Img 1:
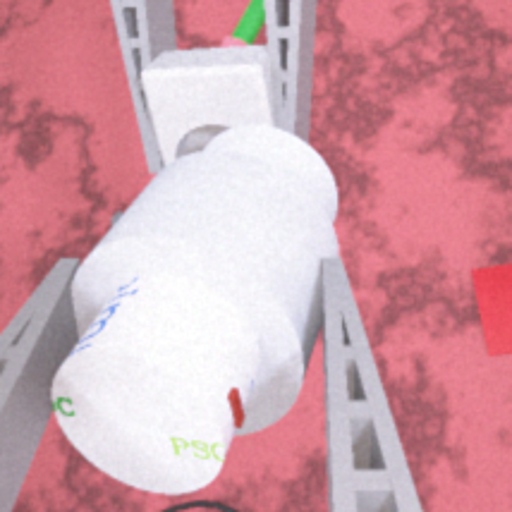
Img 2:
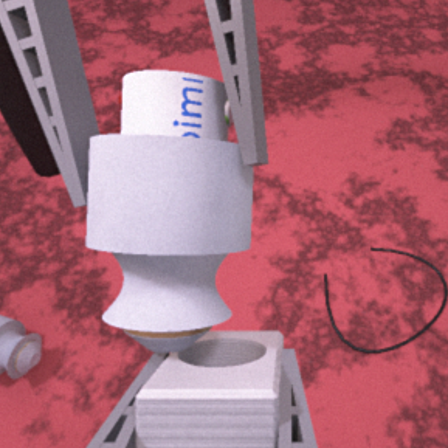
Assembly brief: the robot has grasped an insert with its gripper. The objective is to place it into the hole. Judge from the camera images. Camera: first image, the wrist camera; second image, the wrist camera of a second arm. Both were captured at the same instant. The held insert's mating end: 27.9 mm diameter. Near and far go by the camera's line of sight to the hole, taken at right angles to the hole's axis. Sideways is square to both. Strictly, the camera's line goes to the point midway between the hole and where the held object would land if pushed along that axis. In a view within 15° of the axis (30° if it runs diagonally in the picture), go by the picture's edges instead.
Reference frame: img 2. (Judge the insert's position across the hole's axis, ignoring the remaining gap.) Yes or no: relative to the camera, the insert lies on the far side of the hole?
Yes

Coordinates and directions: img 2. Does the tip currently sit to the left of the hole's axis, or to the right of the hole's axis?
left

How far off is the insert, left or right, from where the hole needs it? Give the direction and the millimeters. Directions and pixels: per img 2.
17.3 mm left

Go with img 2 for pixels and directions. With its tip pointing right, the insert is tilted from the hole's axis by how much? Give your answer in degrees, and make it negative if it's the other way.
-2

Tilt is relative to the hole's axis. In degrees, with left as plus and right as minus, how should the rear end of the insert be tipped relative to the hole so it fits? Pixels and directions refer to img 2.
+2°

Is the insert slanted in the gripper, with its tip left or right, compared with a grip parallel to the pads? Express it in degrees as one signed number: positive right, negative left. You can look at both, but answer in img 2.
-15
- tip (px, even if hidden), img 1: [276, 170]
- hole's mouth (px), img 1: [220, 167]
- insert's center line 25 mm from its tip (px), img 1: [247, 222]
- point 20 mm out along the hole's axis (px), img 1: [195, 207]
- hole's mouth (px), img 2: [222, 351]
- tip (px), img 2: [168, 346]
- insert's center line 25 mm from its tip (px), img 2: [171, 269]
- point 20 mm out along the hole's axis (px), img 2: [222, 289]
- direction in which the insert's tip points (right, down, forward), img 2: [-0.04, 1.00, 0.01]
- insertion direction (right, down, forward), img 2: [0.00, 1.00, 0.01]
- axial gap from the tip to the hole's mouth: 1.6 mm
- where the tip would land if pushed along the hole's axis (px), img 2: [168, 351]
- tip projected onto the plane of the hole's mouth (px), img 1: [278, 167]
